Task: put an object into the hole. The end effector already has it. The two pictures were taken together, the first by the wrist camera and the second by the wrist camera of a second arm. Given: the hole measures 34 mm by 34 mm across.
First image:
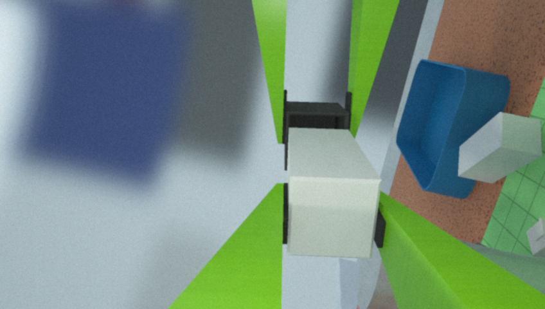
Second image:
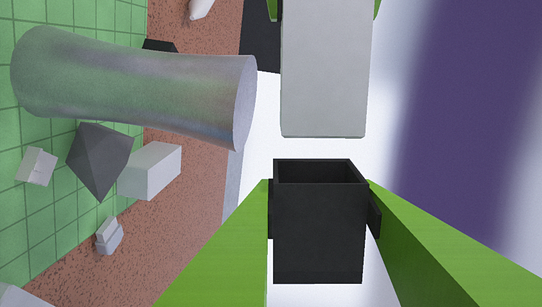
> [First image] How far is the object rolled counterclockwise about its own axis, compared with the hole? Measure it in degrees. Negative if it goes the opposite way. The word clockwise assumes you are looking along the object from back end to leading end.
0

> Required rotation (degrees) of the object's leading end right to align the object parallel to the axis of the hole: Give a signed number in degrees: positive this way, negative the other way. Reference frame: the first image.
-1

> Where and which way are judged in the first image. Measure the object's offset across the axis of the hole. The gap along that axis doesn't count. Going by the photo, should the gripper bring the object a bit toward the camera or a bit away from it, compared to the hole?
A bit toward the camera, 3.3 mm.

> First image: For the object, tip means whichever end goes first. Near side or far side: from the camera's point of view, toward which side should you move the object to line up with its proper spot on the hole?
Near side

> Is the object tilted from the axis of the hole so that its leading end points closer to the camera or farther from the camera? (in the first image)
Closer

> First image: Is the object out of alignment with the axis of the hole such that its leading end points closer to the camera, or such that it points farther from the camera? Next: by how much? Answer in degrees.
2 deg closer

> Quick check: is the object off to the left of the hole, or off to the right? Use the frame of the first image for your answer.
It's off to the left.

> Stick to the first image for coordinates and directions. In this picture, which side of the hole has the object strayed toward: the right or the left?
It has strayed toward the left.
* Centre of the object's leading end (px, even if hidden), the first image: [316, 156]
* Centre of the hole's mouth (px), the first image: [316, 142]
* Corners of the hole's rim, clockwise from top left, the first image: [290, 115], [345, 116], [340, 169], [287, 167]
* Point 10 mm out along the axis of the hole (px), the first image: [317, 146]
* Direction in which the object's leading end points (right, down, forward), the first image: [0.03, -0.31, 0.95]
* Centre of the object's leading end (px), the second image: [317, 131]
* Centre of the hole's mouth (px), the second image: [315, 169]
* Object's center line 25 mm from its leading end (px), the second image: [320, 75]
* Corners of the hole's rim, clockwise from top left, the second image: [277, 159], [345, 159], [362, 182], [278, 182]
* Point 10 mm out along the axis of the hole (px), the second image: [316, 148]
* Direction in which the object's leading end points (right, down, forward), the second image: [-0.01, 0.97, 0.22]
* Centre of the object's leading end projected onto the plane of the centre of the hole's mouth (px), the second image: [316, 167]
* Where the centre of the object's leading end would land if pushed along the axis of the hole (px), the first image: [314, 148]
